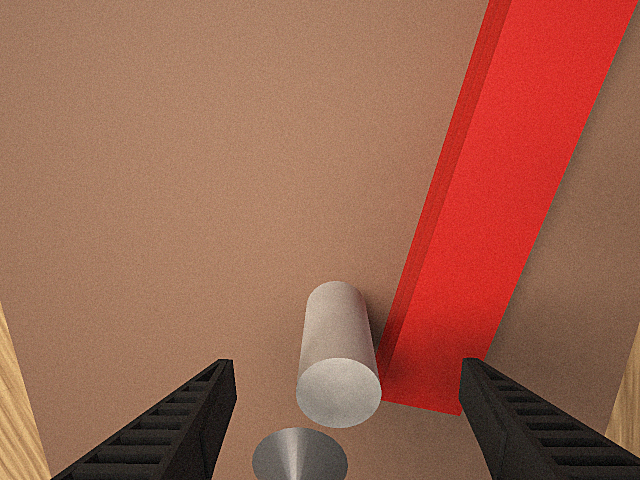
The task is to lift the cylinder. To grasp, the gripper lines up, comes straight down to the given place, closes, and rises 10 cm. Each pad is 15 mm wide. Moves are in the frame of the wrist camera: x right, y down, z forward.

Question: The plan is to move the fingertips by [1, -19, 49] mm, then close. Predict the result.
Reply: It slips out as the fingers close.

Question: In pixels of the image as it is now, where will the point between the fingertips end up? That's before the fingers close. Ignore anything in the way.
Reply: [340, 296]

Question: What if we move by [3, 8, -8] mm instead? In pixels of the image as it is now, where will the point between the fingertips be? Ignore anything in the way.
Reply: [359, 414]
